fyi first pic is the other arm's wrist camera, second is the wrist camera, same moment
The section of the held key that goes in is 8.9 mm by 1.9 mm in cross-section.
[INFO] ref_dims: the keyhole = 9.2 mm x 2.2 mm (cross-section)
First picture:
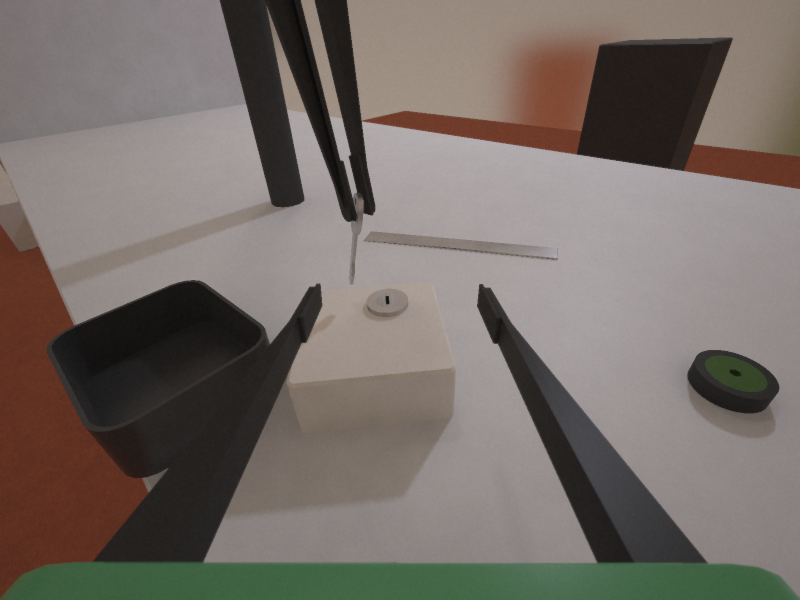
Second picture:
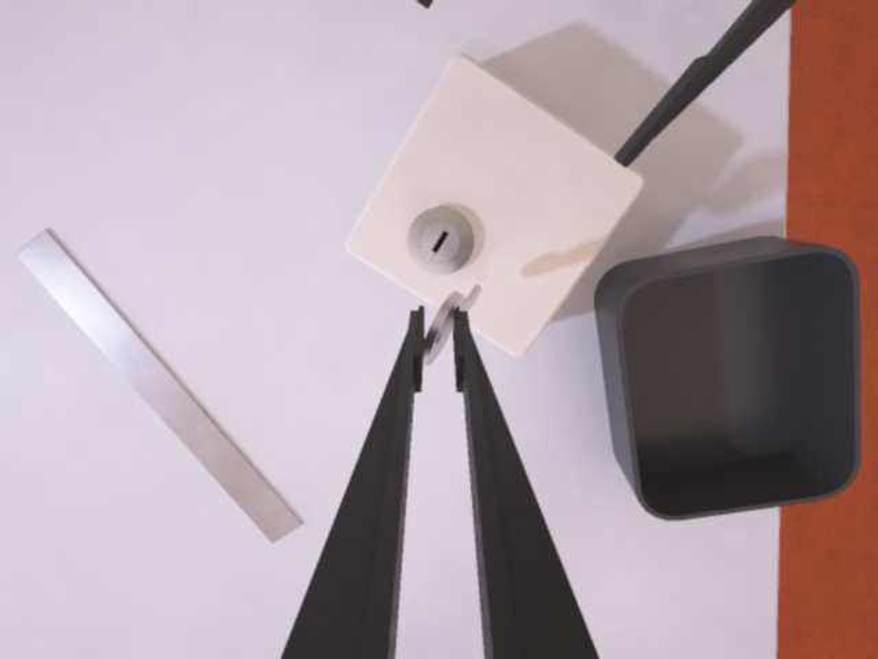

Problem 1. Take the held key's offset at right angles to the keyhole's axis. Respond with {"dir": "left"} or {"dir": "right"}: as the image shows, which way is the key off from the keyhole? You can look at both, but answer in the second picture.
{"dir": "right"}
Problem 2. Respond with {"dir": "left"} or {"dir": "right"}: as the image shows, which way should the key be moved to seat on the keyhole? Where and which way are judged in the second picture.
{"dir": "left"}
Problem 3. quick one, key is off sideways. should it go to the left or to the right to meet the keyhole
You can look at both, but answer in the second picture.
to the left
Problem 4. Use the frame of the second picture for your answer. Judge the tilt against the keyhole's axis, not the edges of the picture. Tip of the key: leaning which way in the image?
Right
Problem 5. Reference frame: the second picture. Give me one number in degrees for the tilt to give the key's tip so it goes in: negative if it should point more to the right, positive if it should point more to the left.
+16°
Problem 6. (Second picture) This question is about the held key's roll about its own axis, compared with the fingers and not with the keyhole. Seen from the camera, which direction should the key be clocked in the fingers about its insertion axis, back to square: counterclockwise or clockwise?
counterclockwise
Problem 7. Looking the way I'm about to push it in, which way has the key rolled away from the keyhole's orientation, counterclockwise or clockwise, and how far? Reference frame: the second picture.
Counterclockwise, 10°.
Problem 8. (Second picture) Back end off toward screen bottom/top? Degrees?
Toward screen bottom, 5°
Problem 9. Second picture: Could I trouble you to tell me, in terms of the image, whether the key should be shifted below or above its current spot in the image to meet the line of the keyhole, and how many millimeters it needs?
Above, 16.9 mm
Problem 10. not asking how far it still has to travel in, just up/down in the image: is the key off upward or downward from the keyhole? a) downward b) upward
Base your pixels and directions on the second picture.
a
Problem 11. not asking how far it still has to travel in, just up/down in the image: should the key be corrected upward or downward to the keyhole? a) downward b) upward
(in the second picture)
b
